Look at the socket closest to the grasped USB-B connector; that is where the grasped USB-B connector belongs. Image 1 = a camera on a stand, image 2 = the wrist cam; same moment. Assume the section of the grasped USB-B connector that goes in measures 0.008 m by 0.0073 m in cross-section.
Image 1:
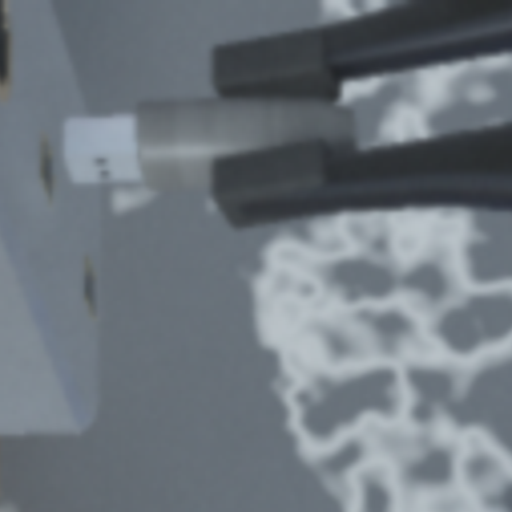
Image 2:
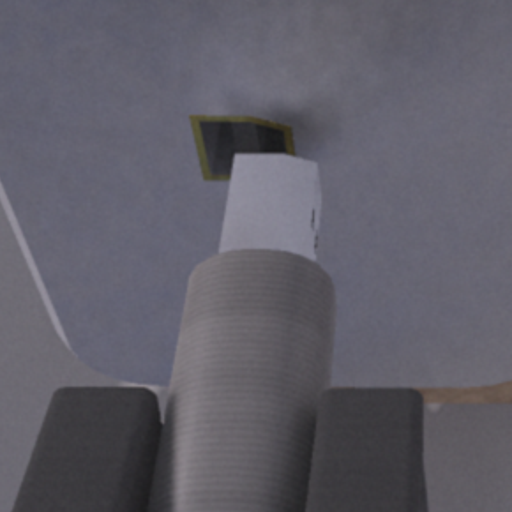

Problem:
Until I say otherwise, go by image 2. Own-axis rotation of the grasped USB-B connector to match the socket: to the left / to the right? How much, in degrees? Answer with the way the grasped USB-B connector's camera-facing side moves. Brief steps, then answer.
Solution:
Across its tip, its midline runs from [240, 178] to [319, 179]
Matched to the socket, that would run from [240, 178] to [319, 179]
So it's rolled about 0°
So: 0 deg
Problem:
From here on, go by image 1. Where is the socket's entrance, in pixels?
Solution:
[47, 167]
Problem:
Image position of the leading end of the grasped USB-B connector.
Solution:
[67, 148]
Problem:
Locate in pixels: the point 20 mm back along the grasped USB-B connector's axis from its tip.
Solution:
[192, 144]
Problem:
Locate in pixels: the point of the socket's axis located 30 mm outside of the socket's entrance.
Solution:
[235, 160]
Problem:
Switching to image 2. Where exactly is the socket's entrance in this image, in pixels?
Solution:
[245, 149]
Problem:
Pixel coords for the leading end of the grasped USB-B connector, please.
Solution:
[280, 178]
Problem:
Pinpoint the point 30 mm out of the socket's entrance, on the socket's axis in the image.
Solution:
[196, 456]
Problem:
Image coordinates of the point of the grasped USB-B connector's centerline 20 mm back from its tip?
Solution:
[253, 377]
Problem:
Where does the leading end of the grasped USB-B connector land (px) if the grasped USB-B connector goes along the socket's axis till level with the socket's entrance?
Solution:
[283, 152]
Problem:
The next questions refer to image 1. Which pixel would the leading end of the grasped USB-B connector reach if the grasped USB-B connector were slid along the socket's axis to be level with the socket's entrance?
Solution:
[47, 149]
